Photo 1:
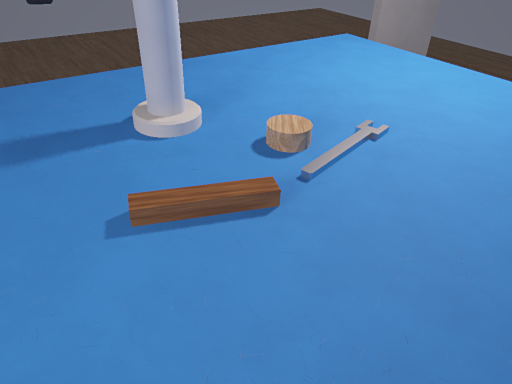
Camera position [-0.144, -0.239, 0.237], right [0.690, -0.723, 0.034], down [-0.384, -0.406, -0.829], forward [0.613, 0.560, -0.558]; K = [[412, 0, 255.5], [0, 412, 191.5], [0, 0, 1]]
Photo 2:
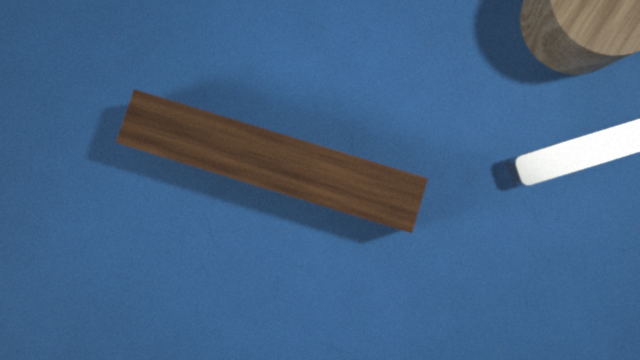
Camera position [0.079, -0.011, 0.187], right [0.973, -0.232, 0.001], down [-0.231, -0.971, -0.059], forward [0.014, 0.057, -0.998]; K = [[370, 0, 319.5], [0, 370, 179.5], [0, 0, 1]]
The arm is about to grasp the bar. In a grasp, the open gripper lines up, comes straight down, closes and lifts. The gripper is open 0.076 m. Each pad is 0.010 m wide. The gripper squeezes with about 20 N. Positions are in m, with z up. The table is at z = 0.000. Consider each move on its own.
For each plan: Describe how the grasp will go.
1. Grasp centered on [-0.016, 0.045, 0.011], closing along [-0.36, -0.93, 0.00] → The fingers miss it, and close on air.
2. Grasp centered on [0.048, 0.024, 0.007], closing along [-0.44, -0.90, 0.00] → It's held firmly, and lifts cleanly.
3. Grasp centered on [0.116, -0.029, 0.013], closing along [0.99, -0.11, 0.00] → It slips out as the fingers close.
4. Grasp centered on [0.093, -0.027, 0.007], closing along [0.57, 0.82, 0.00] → It's held firmly, and lifts cleanly.
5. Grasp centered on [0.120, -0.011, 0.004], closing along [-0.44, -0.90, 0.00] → It's held firmly, and lifts cleanly.
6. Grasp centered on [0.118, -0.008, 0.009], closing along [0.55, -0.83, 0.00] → It slips out as the fingers close.
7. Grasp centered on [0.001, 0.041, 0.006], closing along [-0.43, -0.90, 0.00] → It's held firmly, and lifts cleanly.
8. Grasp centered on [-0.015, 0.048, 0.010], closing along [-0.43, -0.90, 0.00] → The fingers miss it, and close on air.
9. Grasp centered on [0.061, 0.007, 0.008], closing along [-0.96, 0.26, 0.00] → A finger hits the bar on the way in.
